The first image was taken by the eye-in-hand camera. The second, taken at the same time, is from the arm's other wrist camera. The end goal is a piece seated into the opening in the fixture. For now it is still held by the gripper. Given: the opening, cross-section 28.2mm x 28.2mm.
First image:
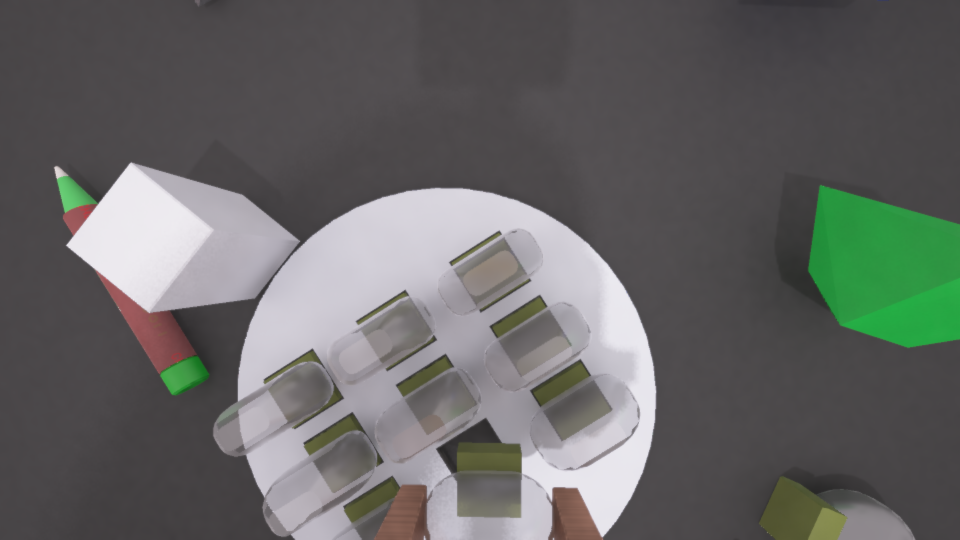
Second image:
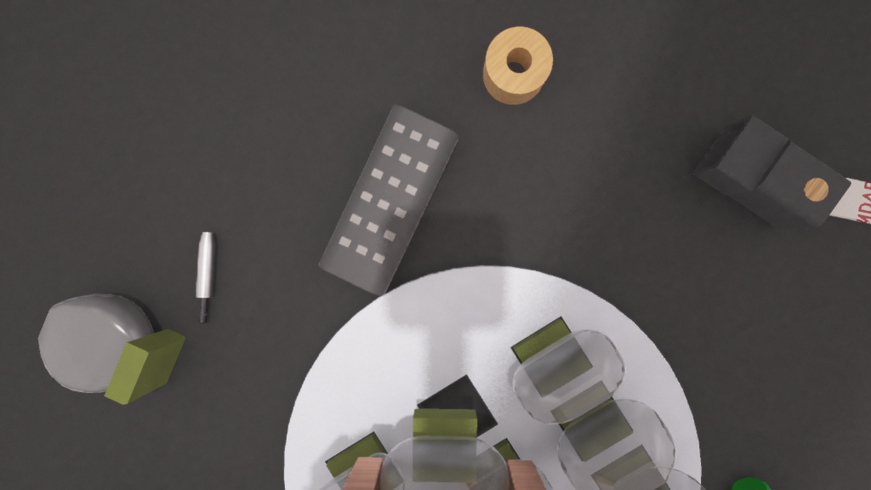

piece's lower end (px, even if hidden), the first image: (489, 471)
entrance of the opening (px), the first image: (476, 458)
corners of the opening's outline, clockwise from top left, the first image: (438, 449), (485, 420), (515, 467), (468, 496)
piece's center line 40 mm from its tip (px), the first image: (489, 528)
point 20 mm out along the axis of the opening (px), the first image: (475, 479)
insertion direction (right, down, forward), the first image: [0.02, -0.01, 1.00]
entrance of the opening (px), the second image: (457, 414)
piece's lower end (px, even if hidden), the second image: (444, 437)
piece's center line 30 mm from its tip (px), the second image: (444, 476)
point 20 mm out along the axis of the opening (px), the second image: (458, 433)
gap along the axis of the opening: 18.4 mm
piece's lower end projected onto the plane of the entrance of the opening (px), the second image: (444, 419)
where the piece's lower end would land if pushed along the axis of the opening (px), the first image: (489, 453)

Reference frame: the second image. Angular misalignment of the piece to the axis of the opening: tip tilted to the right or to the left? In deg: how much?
left, 0.2°

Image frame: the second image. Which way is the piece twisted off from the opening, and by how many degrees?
Clockwise, 32.5°

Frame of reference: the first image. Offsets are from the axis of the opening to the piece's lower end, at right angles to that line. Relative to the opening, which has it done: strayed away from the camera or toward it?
toward

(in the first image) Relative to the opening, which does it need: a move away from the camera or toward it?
away
